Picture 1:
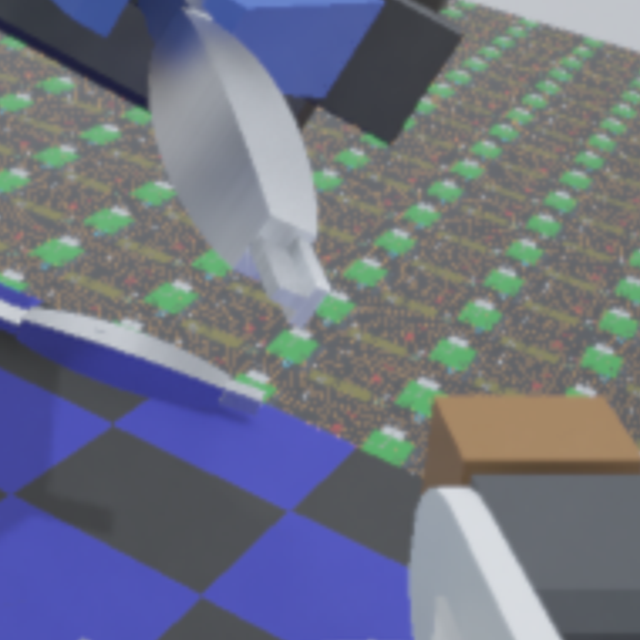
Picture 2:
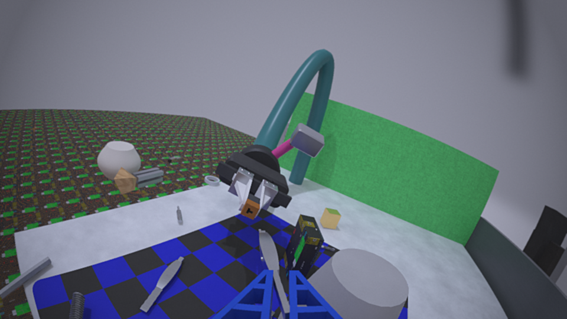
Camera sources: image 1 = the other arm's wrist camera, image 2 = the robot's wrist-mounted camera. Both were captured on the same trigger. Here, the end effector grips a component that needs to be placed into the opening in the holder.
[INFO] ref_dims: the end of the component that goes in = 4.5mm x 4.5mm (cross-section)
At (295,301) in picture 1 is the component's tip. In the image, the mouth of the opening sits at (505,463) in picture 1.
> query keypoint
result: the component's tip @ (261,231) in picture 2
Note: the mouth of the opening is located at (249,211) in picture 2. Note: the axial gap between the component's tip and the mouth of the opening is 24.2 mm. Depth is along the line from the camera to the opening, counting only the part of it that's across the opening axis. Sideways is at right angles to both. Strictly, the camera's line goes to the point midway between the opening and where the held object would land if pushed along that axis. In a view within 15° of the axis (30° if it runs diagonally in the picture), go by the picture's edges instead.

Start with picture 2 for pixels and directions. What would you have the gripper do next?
Swing the component's rear end 7° left and 5° to the far side, pivoting on its leading end. Turn it 28° clockwise, as seen from its rear end. Shift the component 10.7 mm left and 3.7 mm to the near side. Then guide it straight in.
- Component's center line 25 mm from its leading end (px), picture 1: (234,157)
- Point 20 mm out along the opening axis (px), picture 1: (437,330)
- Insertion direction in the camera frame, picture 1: [0.00, 0.39, -0.92]
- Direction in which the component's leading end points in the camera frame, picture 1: [0.09, 0.51, -0.86]
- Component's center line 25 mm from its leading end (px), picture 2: (266,249)
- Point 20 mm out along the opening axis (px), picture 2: (248,223)
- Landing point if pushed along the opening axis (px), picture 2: (262,216)
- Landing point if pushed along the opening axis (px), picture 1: (351,457)
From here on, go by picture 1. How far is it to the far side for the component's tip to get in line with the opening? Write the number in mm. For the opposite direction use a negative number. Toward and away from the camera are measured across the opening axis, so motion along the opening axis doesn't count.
+5.3
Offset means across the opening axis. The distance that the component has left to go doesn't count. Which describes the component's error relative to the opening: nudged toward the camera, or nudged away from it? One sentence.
It's nudged toward the camera.
